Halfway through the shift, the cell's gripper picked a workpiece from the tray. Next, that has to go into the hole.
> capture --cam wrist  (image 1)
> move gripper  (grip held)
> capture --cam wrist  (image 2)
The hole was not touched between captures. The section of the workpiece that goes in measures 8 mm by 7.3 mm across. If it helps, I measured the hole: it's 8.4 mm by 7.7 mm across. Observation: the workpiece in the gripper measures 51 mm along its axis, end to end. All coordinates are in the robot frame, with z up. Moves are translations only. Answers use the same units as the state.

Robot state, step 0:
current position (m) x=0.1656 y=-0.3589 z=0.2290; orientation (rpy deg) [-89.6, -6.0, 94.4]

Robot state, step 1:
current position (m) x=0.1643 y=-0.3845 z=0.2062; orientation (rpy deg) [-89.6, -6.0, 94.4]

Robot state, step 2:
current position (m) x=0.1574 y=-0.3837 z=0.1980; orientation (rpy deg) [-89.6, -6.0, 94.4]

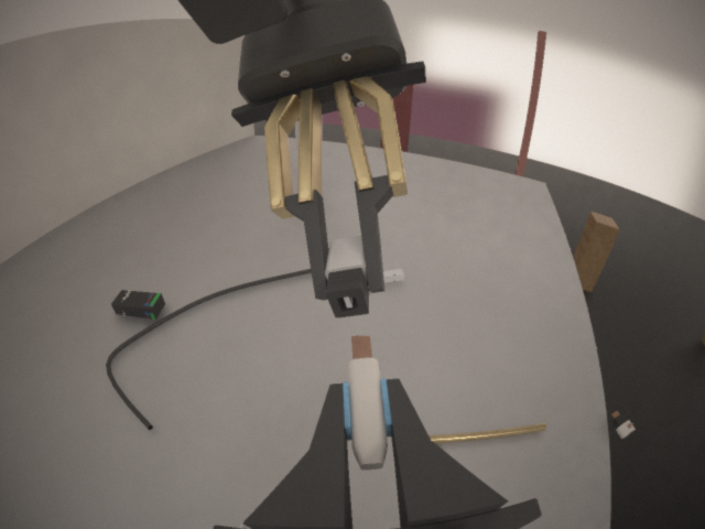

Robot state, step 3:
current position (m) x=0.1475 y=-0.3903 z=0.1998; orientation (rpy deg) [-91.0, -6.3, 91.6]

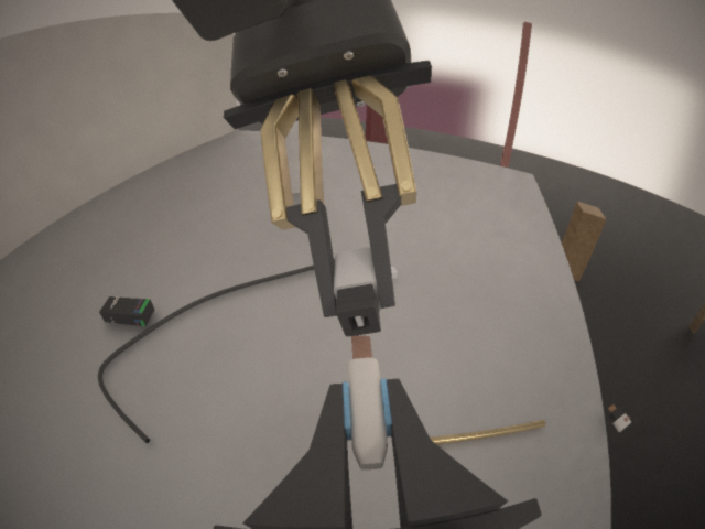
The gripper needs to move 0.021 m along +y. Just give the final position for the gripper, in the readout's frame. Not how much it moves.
x=0.1475 y=-0.3693 z=0.1998
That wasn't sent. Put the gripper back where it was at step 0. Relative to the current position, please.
x=0.0181 y=0.0314 z=0.0292
